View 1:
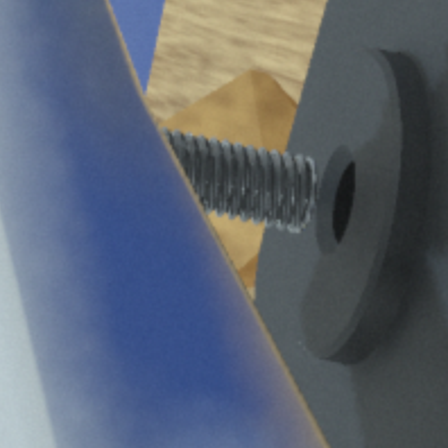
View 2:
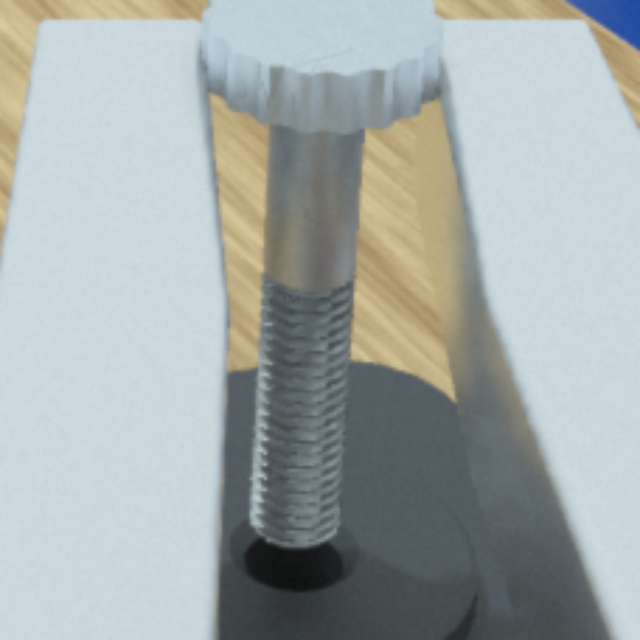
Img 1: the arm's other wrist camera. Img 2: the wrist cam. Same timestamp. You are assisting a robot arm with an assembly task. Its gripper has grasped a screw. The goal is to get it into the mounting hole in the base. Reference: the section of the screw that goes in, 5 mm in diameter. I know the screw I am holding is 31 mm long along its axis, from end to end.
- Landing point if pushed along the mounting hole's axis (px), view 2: x=293, y=550
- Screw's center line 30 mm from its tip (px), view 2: x=322, y=31
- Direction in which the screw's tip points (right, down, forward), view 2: [-0.01, 0.92, 0.40]
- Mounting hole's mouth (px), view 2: x=294, y=549
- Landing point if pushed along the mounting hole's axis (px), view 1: x=334, y=201
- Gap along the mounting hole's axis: 1.9 mm
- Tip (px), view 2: x=294, y=521
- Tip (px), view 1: x=305, y=195
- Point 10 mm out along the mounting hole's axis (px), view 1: x=182, y=168
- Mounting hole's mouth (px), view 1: x=334, y=199
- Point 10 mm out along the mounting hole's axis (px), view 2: x=302, y=396
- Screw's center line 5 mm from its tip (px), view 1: x=229, y=179

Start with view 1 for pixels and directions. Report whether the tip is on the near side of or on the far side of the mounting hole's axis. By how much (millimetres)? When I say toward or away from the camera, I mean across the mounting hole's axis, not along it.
0.0 mm
